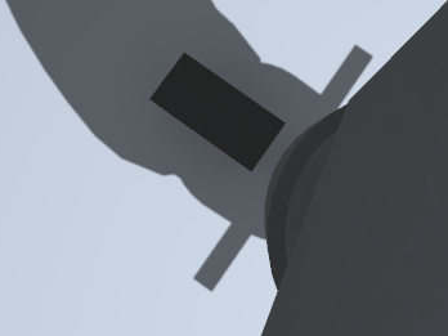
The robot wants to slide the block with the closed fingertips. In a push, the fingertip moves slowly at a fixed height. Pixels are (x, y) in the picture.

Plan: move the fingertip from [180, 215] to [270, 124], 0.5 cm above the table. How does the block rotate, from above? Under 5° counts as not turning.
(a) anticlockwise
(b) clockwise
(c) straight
a
